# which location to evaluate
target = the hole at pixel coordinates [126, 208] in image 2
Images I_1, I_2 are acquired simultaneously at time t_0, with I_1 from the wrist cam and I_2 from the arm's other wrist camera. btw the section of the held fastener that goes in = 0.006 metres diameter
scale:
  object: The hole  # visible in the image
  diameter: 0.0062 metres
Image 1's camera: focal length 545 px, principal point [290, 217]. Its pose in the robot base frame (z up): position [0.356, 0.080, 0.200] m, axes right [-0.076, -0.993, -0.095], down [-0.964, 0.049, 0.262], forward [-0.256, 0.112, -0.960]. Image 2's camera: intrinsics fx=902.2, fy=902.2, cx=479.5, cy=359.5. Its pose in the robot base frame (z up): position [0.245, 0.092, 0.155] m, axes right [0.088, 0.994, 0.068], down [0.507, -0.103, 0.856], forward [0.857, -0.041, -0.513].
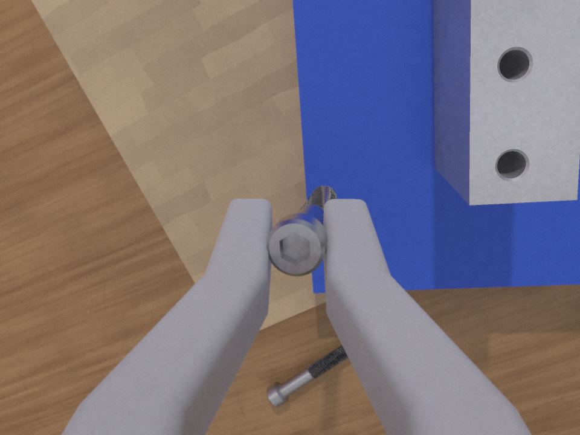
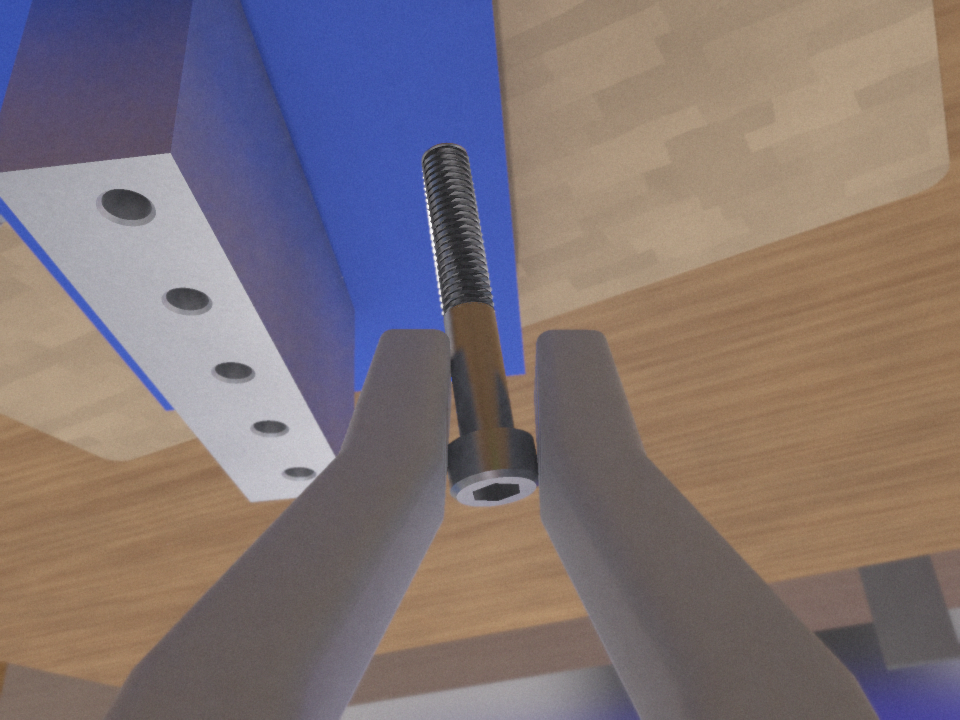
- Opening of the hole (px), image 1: [512, 165]
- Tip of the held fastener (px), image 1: [324, 197]
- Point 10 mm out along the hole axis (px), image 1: [526, 173]
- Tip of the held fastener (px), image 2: [444, 157]
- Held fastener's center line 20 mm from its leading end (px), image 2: [465, 293]
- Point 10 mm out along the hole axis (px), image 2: [115, 269]
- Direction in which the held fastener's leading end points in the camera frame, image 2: [-0.14, -0.87, 0.47]
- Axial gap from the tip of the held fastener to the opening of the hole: 2 mm
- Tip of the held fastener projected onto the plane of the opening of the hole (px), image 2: [443, 146]
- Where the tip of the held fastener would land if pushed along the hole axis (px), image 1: [324, 195]
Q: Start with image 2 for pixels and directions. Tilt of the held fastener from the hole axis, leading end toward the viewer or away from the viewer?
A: Toward
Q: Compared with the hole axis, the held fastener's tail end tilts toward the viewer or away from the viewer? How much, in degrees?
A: Away, 1.6°
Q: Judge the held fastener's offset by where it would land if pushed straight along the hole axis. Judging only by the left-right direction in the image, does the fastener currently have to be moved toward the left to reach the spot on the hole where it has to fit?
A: Yes
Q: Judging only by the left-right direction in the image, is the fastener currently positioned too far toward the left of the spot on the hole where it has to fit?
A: No
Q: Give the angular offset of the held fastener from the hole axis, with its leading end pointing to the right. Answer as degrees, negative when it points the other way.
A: -4.5
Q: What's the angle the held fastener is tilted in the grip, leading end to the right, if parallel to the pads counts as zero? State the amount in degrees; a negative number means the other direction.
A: -8.6
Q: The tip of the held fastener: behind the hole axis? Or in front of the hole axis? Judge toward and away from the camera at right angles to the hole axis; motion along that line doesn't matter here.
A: In front
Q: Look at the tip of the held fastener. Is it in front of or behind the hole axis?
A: In front
